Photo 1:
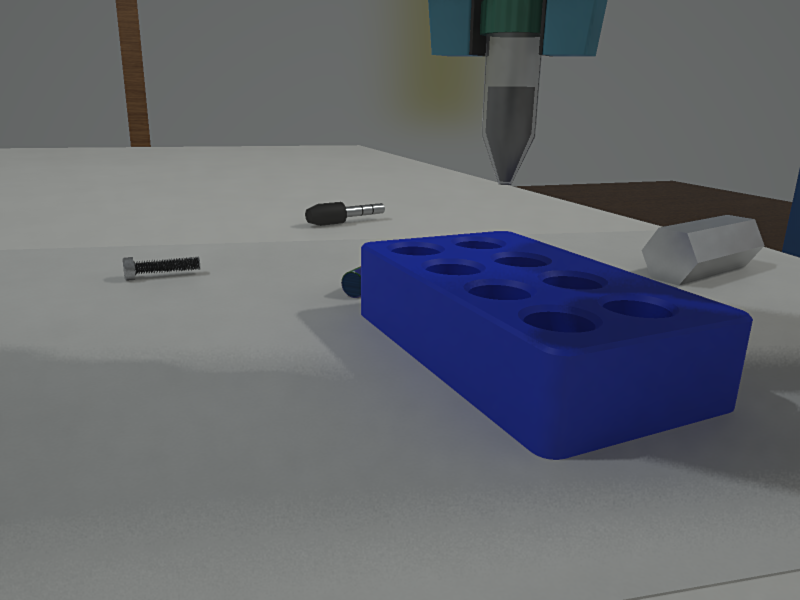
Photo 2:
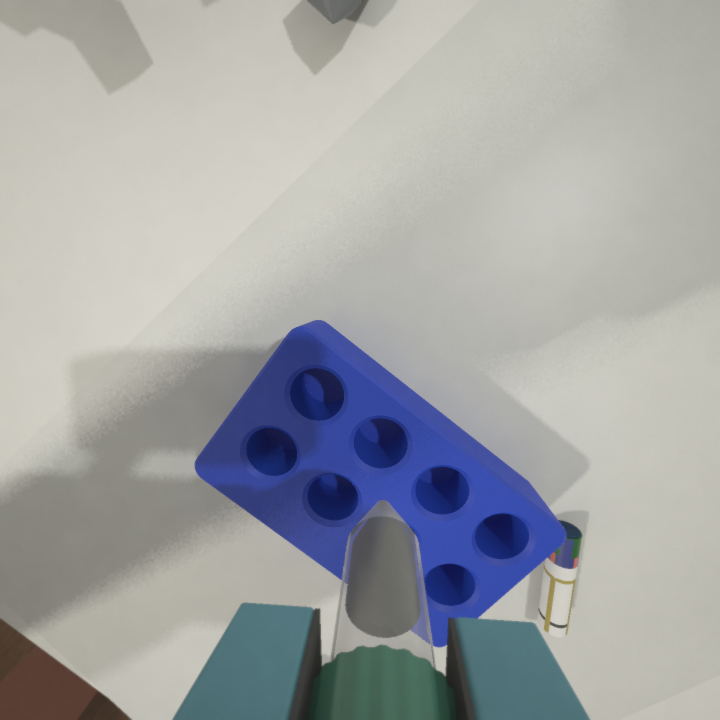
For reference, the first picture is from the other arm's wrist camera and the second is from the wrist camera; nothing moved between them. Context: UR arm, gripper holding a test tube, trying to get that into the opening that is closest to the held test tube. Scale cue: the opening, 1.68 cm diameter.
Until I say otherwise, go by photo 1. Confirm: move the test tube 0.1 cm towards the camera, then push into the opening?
Yes. It's already straight, so go ahead.
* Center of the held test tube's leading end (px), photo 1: [504, 184]
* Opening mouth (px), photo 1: [500, 288]
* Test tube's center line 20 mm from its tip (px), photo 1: [510, 103]
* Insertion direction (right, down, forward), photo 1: [-0.02, 0.95, 0.31]
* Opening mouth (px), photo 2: [380, 445]
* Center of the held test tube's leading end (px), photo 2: [383, 506]
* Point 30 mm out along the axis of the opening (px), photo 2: [378, 509]
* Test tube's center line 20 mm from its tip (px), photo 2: [382, 584]
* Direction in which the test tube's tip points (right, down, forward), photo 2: [0.07, -0.20, 0.98]
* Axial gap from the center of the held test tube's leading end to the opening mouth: 2.8 cm
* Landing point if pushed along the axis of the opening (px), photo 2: [383, 448]
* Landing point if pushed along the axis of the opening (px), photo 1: [497, 287]
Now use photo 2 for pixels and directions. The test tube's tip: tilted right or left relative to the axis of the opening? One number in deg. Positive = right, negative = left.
0
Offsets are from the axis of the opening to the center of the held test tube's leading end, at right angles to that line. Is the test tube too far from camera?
Yes
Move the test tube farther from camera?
No
